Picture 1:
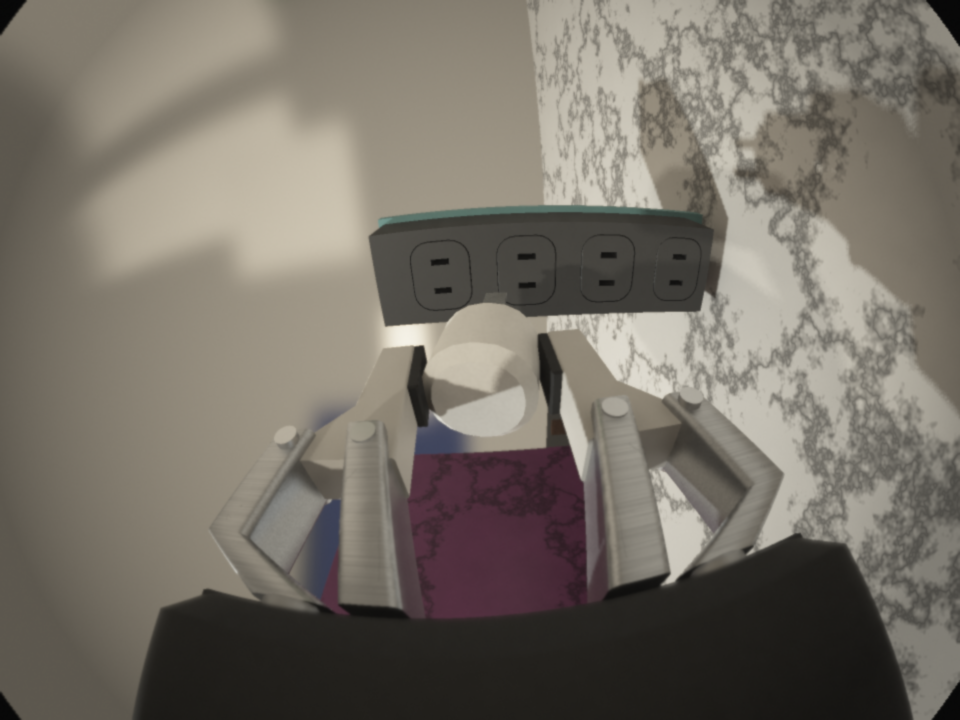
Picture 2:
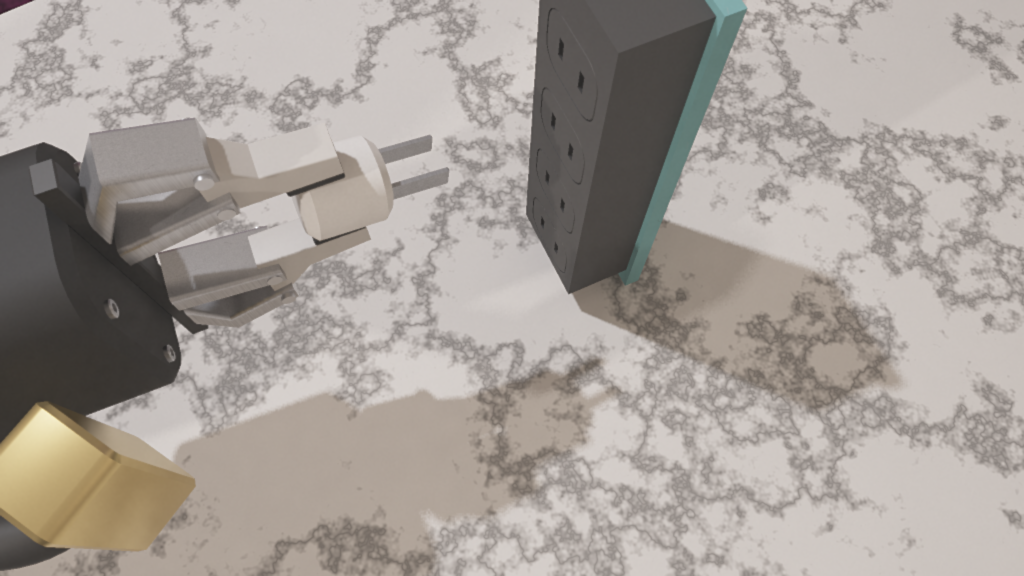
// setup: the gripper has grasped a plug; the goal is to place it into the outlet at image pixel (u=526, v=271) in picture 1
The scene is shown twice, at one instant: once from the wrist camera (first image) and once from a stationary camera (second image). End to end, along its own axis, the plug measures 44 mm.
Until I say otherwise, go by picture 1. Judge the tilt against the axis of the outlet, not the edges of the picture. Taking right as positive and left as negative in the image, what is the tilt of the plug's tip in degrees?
8°

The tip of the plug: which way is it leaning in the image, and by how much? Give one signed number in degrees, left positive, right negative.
-8°

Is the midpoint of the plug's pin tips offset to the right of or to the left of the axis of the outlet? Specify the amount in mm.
left, 14.1 mm

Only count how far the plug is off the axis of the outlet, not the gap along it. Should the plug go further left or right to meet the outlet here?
right

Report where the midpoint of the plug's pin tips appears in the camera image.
(498, 313)

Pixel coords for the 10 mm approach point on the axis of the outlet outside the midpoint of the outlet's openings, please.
(530, 278)

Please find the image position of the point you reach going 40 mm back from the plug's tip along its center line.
(480, 390)

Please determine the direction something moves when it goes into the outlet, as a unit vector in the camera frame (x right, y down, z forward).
[-0.01, -0.53, 0.85]

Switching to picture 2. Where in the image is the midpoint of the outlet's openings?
(561, 136)

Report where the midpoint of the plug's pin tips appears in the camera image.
(439, 158)

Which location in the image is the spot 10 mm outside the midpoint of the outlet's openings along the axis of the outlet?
(534, 147)

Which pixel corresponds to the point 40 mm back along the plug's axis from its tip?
(310, 196)

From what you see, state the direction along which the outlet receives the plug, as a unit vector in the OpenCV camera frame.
[0.91, -0.38, 0.18]

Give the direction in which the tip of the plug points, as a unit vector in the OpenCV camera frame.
[0.89, -0.32, 0.31]

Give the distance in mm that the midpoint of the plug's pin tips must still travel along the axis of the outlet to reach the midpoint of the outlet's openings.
42.0 mm

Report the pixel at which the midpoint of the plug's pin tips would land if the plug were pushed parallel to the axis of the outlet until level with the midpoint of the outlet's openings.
(565, 110)

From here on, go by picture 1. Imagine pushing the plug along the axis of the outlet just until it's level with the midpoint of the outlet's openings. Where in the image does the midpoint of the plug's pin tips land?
(492, 272)
